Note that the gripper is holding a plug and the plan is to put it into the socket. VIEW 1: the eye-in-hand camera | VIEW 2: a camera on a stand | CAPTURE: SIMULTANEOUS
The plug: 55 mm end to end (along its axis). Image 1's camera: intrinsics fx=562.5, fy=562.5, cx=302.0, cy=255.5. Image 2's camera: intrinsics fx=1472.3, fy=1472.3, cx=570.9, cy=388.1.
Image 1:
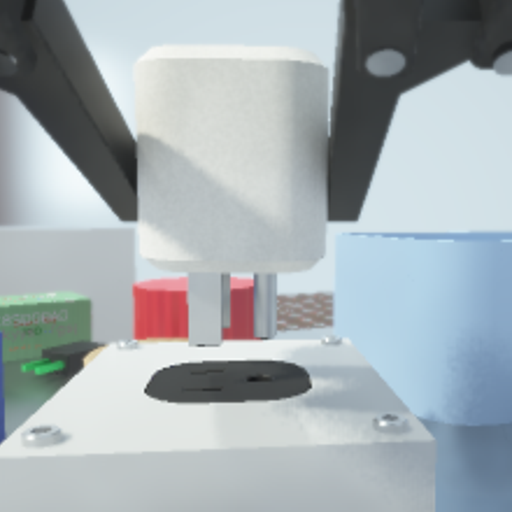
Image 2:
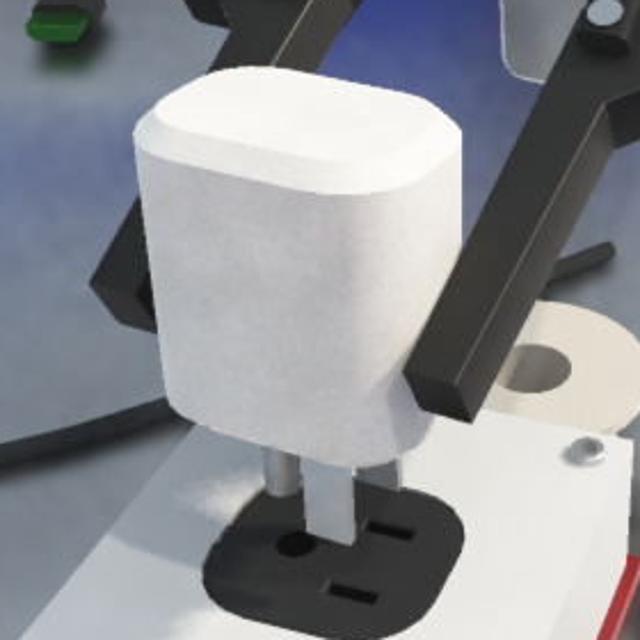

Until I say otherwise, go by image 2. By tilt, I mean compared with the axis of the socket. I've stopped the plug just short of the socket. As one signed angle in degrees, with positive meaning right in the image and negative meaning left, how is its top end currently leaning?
2°

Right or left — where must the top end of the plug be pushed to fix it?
It must be pushed to the left.
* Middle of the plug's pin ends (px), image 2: (322, 500)
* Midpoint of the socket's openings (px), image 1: (230, 378)
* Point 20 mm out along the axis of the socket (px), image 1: (229, 281)

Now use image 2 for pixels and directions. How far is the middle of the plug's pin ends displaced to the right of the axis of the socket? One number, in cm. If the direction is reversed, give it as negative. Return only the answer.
-0.1

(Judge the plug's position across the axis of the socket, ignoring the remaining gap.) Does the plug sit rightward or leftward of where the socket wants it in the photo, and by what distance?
Leftward, 1 mm
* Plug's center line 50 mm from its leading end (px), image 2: (300, 149)

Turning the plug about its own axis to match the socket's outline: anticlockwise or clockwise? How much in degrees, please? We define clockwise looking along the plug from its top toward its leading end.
Anticlockwise, 6°

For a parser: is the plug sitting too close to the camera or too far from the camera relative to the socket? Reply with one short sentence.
It is too far from the camera.

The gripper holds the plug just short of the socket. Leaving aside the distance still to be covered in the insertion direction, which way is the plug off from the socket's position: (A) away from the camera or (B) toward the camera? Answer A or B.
A
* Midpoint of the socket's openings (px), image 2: (335, 551)
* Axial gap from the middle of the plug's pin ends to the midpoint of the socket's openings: 0.9 cm
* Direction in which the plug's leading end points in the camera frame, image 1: [-0.01, 0.99, 0.15]
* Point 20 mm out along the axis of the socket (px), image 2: (323, 437)

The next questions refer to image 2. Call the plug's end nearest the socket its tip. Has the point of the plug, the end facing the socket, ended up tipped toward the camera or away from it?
Toward the camera
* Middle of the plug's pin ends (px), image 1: (236, 336)
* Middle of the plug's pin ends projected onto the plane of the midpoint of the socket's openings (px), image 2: (327, 548)
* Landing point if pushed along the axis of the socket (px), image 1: (236, 378)

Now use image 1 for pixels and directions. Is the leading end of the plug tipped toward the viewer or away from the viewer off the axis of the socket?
Away

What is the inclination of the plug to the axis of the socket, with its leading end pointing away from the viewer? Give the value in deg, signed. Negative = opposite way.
5
